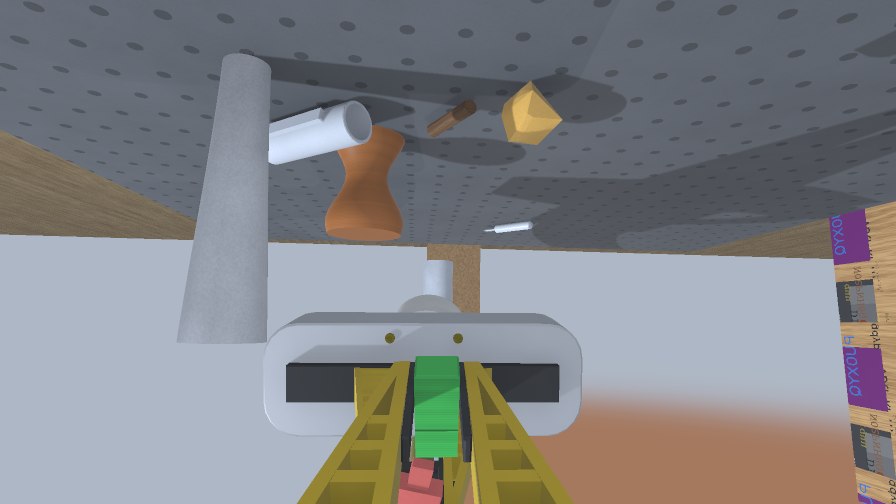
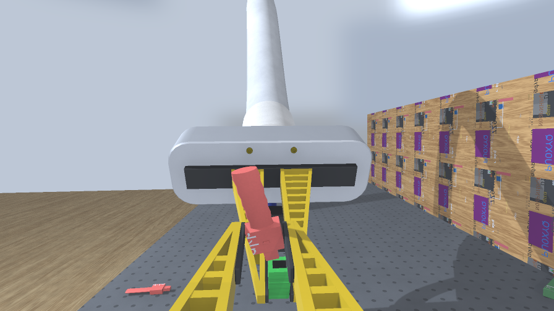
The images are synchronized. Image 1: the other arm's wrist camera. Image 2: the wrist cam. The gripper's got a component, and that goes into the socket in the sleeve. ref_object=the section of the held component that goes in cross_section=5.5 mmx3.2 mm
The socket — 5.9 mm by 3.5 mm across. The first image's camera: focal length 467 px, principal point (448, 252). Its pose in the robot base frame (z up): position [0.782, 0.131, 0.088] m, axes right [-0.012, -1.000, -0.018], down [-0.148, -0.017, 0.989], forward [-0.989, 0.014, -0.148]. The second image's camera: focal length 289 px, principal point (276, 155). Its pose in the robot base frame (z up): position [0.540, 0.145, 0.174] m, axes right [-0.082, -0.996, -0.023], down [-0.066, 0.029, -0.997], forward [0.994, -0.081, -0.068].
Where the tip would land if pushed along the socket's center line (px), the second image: (272, 267)
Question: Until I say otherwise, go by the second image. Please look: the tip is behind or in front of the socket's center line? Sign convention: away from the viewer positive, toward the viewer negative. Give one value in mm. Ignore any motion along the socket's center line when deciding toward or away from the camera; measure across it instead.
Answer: -1.9
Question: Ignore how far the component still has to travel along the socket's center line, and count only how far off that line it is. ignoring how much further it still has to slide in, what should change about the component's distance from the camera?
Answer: make it farther
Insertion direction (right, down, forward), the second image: [-0.02, 0.79, 0.61]
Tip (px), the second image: (272, 256)
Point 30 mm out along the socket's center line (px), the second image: (281, 219)
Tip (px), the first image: (423, 463)
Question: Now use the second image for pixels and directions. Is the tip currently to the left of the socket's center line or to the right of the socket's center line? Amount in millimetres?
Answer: 3.2 mm left
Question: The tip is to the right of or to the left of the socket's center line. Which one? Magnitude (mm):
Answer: 3.2 mm left
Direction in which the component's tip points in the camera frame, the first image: [0.21, -0.89, -0.39]
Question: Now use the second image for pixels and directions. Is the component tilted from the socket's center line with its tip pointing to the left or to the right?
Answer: Right
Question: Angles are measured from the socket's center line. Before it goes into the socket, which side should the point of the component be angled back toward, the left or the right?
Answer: It should be angled back toward the left.
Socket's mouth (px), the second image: (279, 264)
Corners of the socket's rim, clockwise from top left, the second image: (272, 260), (286, 260), (286, 267), (273, 268)
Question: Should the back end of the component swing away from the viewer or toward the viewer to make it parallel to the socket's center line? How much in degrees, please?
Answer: 0°
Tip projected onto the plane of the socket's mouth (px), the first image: (423, 439)
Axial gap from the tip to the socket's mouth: 8.5 mm
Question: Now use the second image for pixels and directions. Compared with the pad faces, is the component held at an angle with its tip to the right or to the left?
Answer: Right
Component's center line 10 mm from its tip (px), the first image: (415, 491)
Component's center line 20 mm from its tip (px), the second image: (262, 225)
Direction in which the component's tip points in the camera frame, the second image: [0.18, 0.79, 0.59]
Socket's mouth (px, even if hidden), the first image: (436, 444)
